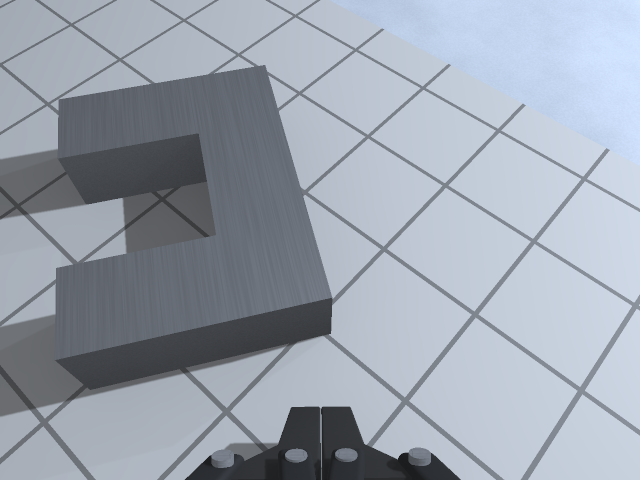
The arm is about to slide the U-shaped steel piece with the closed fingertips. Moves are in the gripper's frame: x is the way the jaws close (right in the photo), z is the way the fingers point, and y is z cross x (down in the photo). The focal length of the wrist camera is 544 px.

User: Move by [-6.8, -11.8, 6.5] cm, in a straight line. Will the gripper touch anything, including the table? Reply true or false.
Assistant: true

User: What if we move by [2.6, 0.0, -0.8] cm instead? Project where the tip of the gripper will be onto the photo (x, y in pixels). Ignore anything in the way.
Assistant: [428, 457]

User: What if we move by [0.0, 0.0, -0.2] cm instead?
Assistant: [321, 445]
